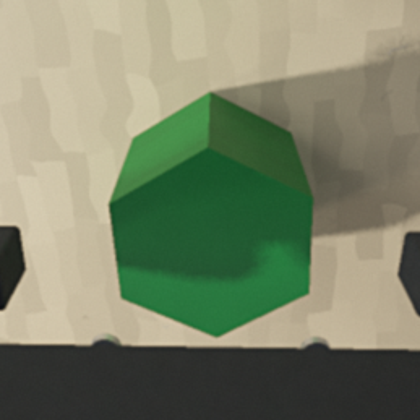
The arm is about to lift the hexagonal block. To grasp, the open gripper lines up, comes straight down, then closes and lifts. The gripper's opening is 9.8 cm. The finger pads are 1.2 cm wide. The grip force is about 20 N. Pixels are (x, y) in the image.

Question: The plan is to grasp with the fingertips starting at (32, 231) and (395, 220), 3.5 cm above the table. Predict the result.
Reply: It's held firmly, and lifts cleanly.
